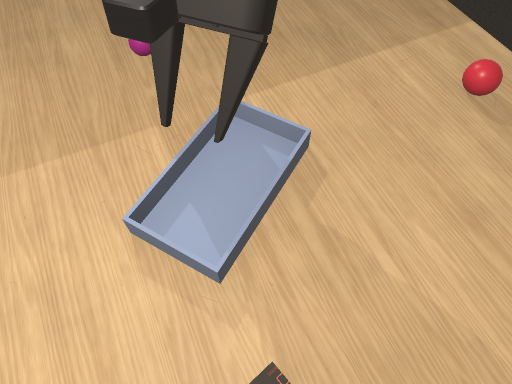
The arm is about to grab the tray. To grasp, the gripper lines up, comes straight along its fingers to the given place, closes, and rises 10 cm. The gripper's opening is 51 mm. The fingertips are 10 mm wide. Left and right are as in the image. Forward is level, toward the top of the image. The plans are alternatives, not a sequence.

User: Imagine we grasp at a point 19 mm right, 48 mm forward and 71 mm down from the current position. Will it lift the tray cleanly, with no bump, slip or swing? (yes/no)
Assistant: no

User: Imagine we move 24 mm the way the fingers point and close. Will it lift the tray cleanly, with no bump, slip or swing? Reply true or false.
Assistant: true

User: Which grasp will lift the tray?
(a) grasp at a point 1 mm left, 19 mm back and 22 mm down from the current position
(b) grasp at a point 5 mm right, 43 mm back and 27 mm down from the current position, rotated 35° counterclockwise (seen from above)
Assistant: (a)

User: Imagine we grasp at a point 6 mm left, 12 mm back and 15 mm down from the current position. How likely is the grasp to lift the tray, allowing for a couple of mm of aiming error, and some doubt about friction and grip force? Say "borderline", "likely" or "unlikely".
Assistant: likely

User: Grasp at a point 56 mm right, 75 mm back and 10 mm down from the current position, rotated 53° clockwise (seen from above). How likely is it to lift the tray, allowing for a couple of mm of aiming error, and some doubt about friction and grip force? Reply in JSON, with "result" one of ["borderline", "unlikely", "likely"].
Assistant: {"result": "unlikely"}

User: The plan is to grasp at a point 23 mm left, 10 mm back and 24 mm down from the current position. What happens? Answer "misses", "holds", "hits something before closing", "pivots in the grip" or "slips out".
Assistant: holds

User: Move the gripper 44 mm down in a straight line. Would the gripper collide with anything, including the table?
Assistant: Yes.

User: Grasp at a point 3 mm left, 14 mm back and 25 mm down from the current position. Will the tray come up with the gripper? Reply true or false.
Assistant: true

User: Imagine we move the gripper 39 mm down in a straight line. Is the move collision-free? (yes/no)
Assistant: no
